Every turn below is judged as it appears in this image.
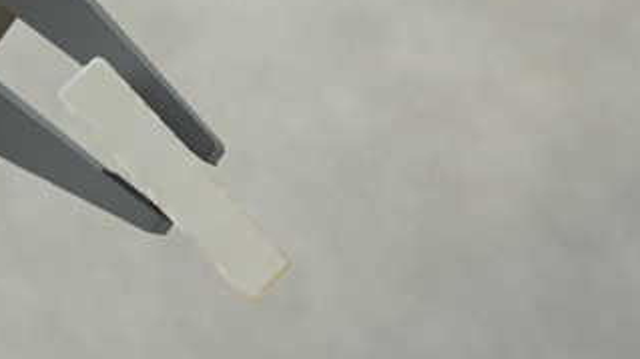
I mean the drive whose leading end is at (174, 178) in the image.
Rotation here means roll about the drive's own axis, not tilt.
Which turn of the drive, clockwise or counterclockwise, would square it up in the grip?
counterclockwise
